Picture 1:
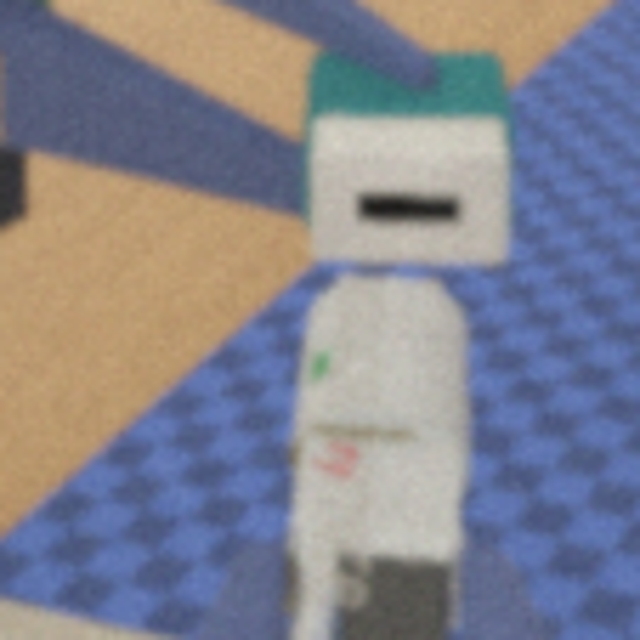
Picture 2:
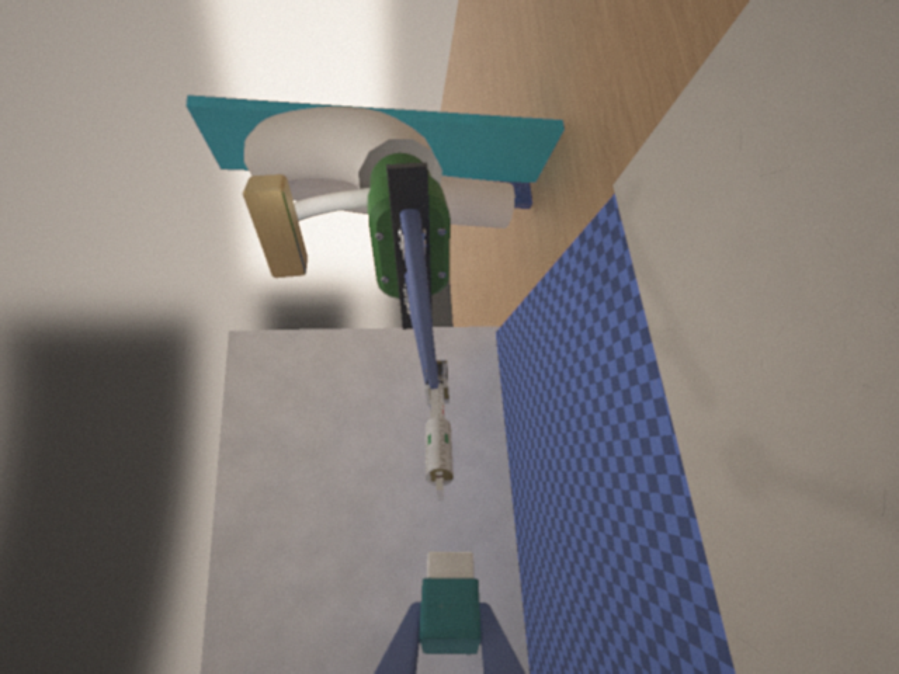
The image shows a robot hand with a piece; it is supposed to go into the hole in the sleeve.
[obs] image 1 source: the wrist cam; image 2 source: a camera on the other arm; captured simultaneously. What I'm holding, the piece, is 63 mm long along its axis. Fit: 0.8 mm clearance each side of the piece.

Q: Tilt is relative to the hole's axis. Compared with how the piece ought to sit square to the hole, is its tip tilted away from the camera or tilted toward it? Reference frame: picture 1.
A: Away from the camera

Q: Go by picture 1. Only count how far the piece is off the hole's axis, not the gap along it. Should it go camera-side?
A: No.

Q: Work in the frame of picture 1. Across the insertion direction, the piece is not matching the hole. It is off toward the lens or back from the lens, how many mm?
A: Toward the lens, 4.3 mm.

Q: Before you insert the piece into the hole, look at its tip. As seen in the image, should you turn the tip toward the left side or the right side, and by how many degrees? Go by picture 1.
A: The left side, 2 degrees

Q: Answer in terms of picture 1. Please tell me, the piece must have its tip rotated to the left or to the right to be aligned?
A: To the left.

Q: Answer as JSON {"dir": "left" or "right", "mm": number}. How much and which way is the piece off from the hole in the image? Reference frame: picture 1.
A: {"dir": "left", "mm": 2.7}

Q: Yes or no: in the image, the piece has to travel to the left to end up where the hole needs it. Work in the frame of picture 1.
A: No

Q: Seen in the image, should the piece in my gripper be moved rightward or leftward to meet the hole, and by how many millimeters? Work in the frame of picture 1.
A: Rightward, 2.7 mm
